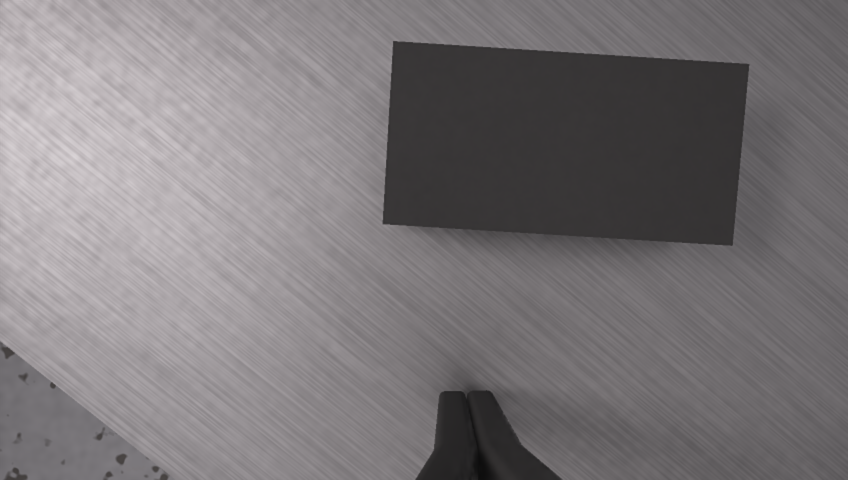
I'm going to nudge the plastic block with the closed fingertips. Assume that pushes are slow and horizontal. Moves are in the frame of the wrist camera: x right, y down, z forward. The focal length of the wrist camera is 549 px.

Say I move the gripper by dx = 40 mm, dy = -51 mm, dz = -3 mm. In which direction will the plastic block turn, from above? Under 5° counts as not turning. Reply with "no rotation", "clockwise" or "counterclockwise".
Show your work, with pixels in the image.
The push goes from (466, 410) to (635, 199).
In the image, it goes mostly up.
The center of mass is at (551, 150). Projected to the push's height, it's at (545, 153).
The push's line passes right of the center of mass.
Pushing up, right of the center of mass, turns it counterclockwise.
Answer: counterclockwise
